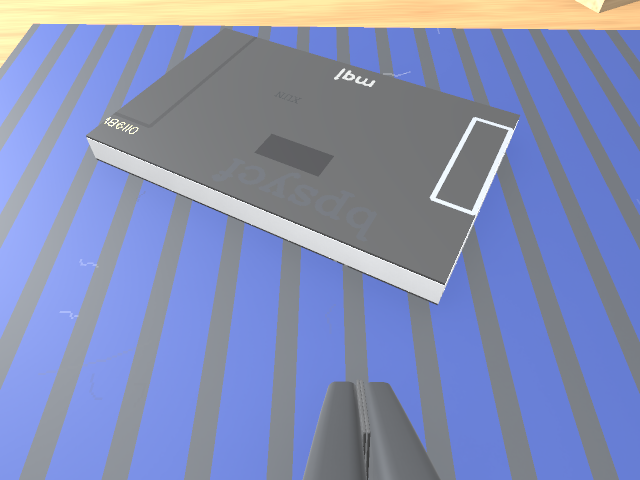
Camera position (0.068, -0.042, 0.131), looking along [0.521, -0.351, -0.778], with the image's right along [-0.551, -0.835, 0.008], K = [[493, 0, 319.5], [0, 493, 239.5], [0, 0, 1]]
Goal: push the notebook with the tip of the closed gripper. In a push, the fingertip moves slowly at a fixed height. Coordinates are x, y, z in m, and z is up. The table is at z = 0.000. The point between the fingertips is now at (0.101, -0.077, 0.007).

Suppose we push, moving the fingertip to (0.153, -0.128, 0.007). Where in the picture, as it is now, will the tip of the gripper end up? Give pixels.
(391, 199)

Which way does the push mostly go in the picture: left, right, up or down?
up

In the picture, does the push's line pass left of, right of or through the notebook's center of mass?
Right of it

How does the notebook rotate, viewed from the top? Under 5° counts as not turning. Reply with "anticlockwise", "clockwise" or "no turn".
anticlockwise

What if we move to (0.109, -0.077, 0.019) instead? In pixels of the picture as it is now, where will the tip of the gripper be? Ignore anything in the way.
(342, 356)

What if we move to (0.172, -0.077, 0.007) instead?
(232, 225)
